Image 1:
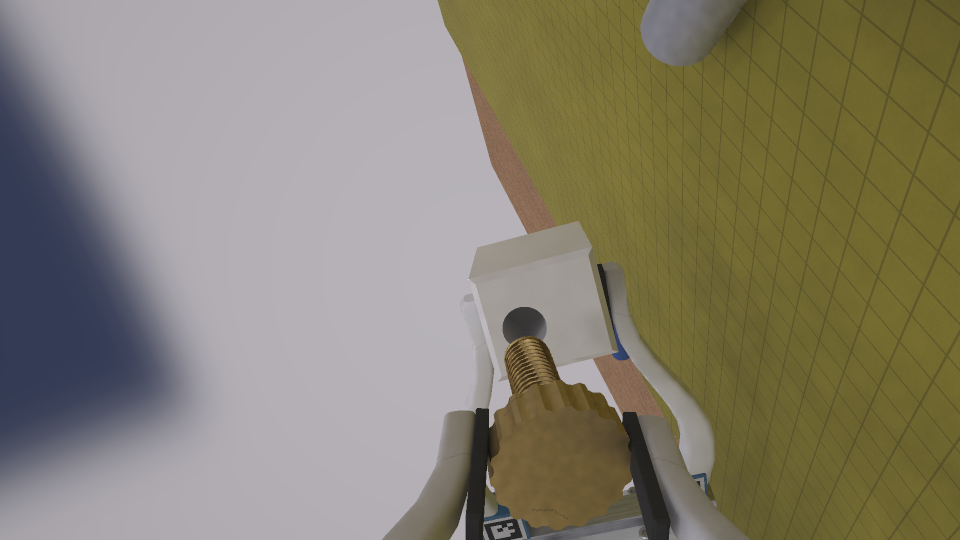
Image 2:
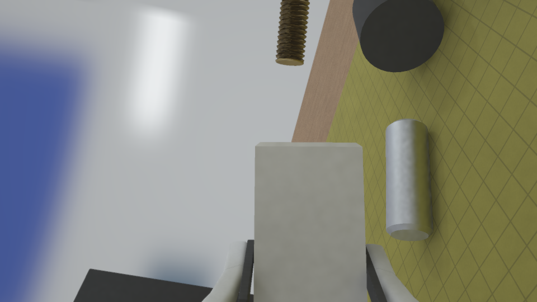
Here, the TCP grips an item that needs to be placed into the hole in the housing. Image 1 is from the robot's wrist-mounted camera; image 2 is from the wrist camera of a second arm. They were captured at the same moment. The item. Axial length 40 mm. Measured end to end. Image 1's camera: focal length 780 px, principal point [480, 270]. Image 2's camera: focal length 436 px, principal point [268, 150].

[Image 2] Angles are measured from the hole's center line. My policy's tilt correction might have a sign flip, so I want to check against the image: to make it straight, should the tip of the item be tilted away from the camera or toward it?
The tip should be tilted toward the camera.
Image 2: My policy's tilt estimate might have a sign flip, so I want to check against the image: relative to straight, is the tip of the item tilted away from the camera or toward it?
The tip is tilted away from the camera.
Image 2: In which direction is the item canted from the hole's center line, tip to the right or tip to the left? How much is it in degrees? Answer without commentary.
6° left
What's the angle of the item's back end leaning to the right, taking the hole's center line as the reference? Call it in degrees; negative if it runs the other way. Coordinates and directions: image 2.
6
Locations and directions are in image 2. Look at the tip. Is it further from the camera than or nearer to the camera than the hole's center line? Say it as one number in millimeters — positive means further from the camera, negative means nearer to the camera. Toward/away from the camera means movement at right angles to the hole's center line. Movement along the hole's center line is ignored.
2
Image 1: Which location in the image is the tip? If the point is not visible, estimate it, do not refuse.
[526, 356]
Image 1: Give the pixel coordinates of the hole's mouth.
[524, 328]
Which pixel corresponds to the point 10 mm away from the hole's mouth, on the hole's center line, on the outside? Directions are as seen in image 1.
[525, 340]
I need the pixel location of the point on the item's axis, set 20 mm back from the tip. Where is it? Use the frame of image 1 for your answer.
[542, 405]
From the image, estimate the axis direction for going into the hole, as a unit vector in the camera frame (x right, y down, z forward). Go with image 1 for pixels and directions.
[0.05, -0.20, 0.98]
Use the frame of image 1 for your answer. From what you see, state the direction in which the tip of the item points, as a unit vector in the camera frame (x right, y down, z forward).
[-0.09, -0.36, 0.93]
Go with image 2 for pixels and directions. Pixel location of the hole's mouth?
[287, 148]
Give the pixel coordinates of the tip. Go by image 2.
[289, 63]
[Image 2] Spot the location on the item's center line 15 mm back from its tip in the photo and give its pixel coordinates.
[293, 18]
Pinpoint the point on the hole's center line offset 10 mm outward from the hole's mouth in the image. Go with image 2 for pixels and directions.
[287, 118]
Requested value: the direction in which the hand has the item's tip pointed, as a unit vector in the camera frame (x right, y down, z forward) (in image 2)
[-0.09, 1.00, 0.03]
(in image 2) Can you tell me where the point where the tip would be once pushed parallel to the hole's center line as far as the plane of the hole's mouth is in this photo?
[289, 149]
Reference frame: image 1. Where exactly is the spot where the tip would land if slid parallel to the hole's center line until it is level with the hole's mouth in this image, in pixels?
[525, 318]
